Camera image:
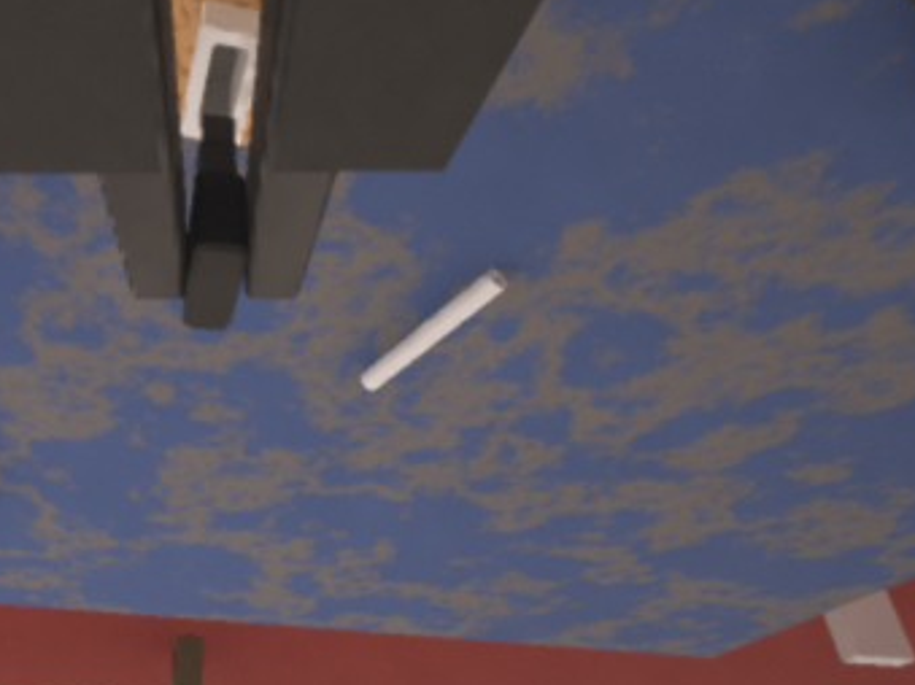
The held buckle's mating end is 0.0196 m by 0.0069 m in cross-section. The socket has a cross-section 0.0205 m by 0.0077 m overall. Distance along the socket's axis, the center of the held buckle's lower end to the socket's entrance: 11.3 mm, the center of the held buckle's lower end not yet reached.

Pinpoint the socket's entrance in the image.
(221,90)

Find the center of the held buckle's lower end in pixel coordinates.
(213,151)

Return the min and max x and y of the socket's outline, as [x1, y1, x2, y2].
[195, 42, 250, 134]

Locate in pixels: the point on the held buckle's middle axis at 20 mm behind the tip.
(213,216)

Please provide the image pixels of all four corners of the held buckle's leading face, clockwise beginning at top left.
(202,113), (235,117), (222,185), (192,182)

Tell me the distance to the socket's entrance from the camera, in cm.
18.0 cm

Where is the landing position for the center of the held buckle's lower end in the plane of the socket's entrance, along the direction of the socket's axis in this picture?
(215,117)

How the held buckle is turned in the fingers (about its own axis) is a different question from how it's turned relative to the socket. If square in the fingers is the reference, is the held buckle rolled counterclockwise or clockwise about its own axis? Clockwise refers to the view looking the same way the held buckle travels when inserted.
clockwise

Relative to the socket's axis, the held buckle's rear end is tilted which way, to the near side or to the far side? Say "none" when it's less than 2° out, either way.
none

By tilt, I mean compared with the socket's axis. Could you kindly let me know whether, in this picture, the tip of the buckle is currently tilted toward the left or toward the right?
The tip is tilted toward the left.

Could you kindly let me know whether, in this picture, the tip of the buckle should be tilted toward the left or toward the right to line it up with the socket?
The tip should be tilted toward the right.

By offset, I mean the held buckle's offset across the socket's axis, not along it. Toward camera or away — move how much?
6.7 mm toward the camera.

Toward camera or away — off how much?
6.7 mm away from the camera.

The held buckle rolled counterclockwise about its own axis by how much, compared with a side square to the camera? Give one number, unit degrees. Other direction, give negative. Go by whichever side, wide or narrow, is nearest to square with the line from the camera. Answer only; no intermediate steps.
-9

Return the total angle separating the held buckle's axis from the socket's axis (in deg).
2°
